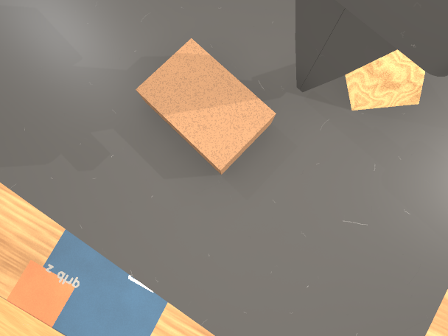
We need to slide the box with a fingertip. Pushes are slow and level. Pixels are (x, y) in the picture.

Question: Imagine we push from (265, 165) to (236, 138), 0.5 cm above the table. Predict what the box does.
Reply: It slides along with almost no turn.
